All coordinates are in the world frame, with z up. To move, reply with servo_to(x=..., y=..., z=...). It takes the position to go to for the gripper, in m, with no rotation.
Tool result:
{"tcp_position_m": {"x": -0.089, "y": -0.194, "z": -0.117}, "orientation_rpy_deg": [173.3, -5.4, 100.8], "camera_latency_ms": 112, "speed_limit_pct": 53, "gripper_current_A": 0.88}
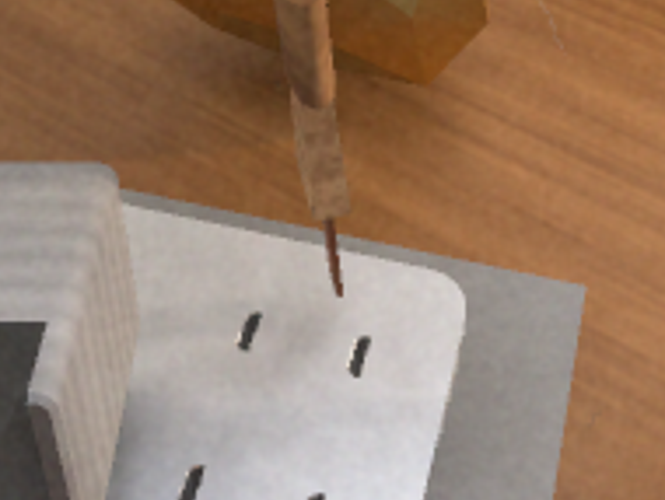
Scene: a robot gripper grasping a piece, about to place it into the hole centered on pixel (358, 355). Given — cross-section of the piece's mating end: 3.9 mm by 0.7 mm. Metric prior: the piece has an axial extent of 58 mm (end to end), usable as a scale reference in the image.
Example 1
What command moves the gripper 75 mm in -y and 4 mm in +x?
servo_to(x=-0.085, y=-0.269, z=-0.117)
